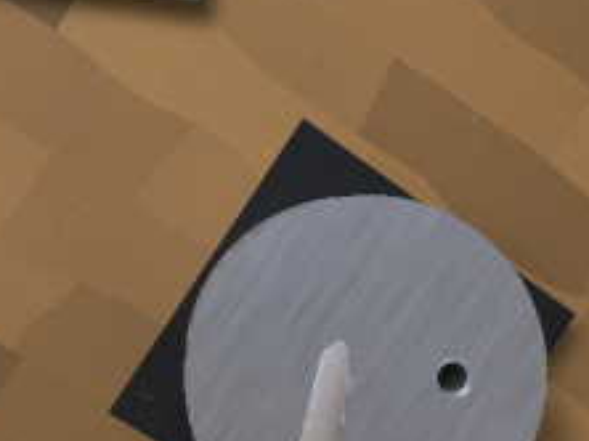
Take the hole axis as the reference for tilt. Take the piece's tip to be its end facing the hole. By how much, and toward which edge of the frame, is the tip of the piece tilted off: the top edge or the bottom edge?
16° toward the top edge
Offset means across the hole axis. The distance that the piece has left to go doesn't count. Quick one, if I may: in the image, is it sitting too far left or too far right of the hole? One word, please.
left
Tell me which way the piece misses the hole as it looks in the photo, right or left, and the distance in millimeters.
Left, 26 millimeters
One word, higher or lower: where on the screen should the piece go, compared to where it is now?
lower
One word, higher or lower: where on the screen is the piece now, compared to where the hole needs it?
higher
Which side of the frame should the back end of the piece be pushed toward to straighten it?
Right
